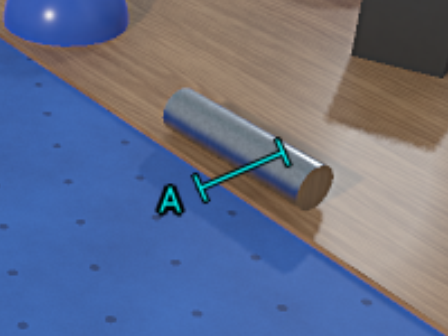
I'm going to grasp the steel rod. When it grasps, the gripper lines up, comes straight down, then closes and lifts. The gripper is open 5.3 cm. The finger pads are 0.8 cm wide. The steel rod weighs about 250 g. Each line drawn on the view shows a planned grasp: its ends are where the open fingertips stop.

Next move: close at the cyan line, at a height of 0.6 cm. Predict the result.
It's held firmly, and lifts cleanly.
